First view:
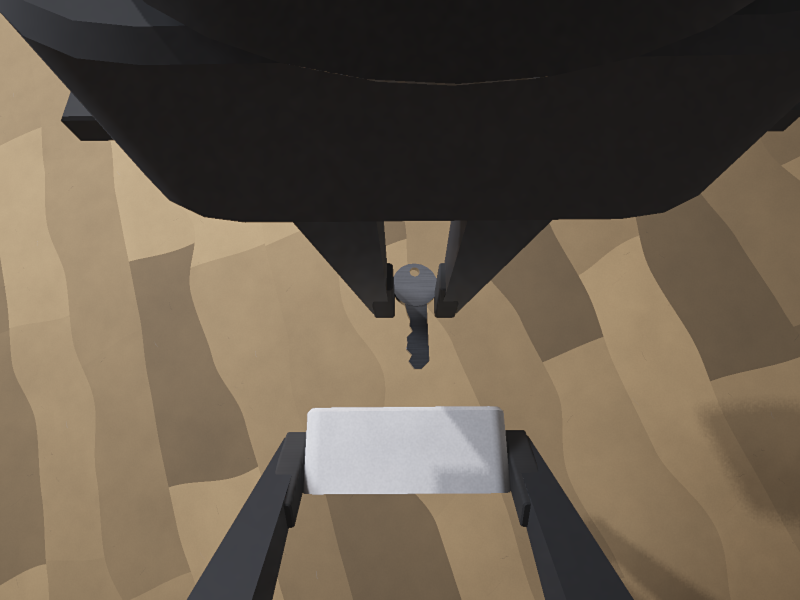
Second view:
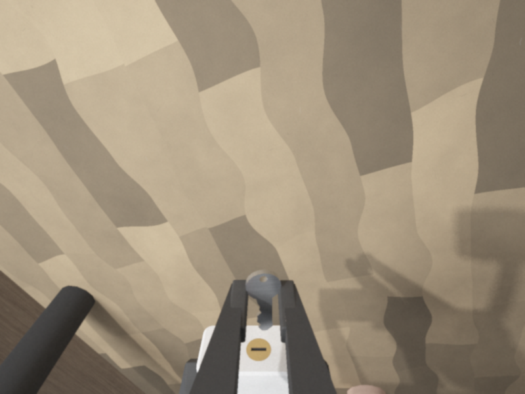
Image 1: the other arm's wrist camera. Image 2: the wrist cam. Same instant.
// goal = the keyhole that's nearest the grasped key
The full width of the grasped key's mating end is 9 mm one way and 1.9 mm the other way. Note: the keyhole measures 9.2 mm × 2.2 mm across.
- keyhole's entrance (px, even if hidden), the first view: (408, 411)
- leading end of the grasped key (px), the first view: (417, 369)
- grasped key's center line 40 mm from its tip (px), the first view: (414, 271)
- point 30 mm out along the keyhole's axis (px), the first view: (407, 332)
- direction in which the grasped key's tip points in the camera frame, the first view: [0.02, 0.95, -0.32]
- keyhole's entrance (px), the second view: (258, 349)
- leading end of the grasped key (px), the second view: (264, 329)
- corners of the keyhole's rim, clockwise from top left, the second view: (250, 347), (266, 347), (266, 350), (250, 350)
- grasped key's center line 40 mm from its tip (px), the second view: (263, 276)
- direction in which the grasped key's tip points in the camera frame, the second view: [0.03, 0.88, 0.47]
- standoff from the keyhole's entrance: 15.7 mm
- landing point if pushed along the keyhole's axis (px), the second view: (264, 347)
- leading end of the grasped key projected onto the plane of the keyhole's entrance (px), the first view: (418, 411)
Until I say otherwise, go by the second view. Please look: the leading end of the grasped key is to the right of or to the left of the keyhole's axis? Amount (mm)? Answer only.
right, 3.6 mm
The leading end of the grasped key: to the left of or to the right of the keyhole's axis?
right
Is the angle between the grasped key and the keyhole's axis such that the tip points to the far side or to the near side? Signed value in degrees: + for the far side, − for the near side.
1.2
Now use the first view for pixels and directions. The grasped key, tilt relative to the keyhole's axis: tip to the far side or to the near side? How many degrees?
far side, 1.2°
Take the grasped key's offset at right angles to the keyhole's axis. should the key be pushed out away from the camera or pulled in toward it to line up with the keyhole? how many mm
pulled in toward the camera, 1.4 mm
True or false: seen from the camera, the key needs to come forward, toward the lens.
True
